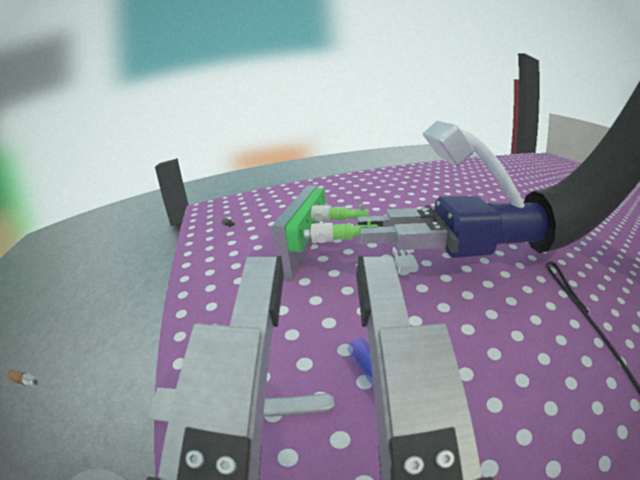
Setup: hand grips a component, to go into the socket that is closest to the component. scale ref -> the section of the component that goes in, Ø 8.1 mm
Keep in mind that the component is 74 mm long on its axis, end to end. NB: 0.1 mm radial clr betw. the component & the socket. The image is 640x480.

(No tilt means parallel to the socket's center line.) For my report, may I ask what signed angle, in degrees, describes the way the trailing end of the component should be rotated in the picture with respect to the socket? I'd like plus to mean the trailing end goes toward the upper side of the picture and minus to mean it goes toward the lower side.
-5°

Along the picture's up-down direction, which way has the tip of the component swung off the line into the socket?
Downward

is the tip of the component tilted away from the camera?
no

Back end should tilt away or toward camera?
toward
